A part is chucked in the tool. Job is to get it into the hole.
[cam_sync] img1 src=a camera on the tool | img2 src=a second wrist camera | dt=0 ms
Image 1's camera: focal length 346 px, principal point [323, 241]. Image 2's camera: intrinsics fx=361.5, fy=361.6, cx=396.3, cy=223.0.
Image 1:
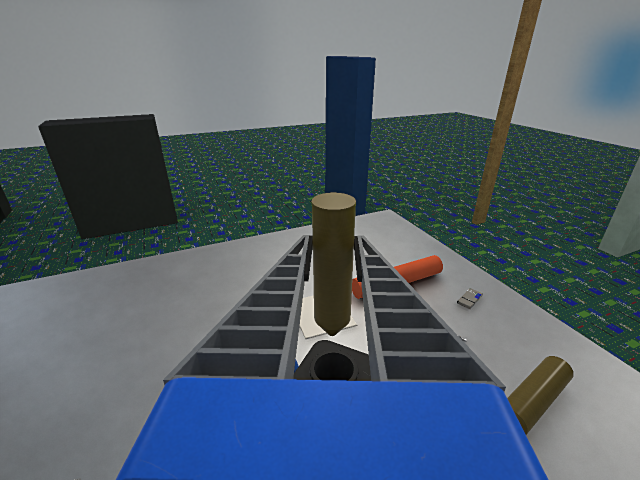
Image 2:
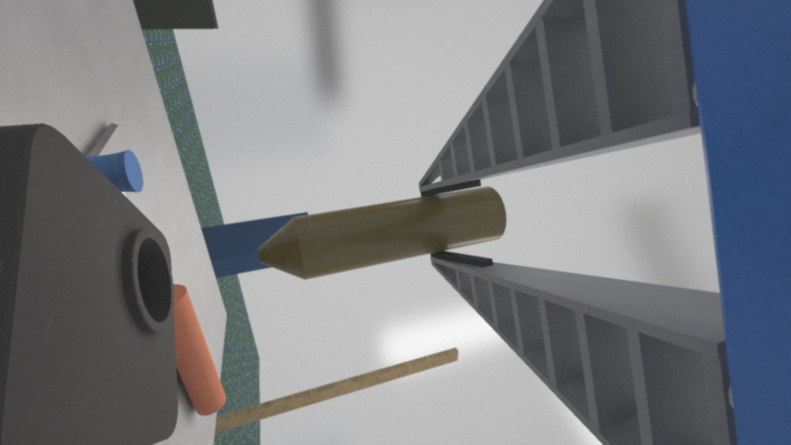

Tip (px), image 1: [332, 333]
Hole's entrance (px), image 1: [334, 367]
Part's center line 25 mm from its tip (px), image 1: [332, 303]
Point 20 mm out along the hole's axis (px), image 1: [334, 347]
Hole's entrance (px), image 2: [156, 279]
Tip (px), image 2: [259, 255]
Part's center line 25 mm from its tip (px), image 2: [329, 243]
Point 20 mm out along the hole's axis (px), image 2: [221, 267]
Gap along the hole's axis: 32.7 mm
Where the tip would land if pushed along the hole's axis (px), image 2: [155, 274]
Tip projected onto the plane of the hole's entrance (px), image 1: [331, 367]
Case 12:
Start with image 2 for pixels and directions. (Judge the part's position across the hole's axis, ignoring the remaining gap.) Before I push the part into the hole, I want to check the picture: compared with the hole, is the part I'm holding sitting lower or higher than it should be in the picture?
higher
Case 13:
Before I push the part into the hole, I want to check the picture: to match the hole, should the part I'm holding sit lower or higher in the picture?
lower
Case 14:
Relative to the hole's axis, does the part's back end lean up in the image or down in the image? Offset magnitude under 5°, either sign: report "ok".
ok
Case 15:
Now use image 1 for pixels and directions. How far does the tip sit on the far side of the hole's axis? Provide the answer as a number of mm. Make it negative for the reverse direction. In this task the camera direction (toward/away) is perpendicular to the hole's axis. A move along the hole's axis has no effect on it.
0.1
